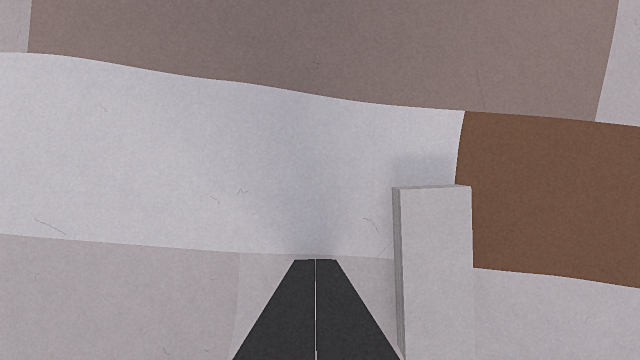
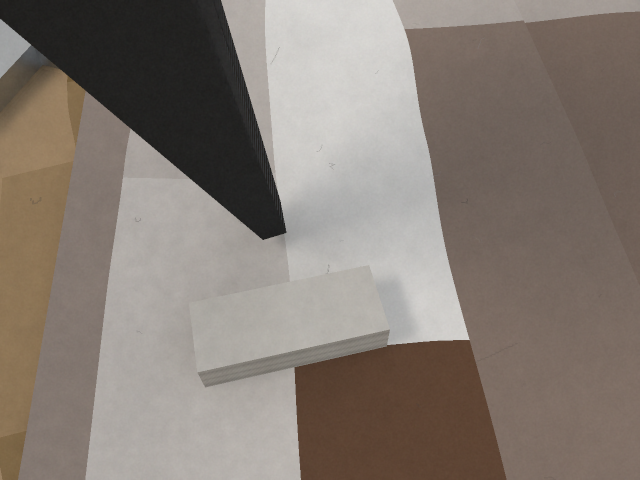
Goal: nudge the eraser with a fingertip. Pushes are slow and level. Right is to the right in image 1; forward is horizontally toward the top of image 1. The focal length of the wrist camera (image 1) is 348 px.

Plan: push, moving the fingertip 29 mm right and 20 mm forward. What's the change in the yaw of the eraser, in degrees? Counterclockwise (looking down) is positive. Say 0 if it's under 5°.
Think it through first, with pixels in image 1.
The push goes from (315, 268) to (411, 202).
In image 1, it goes mostly right.
The center of mass is at (431, 270).
The push's line passes above the center of mass.
Pushing right, above the center of mass, turns it clockwise.
Answer: -23
